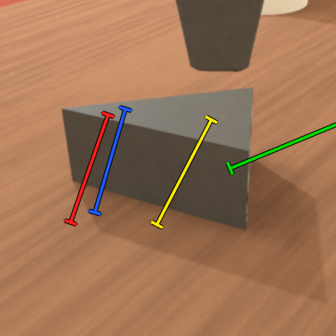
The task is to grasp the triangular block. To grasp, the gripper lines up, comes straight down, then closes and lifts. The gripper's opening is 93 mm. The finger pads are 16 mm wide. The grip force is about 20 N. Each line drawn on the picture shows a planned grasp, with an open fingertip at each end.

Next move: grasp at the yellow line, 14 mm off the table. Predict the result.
It's held firmly, and lifts cleanly.
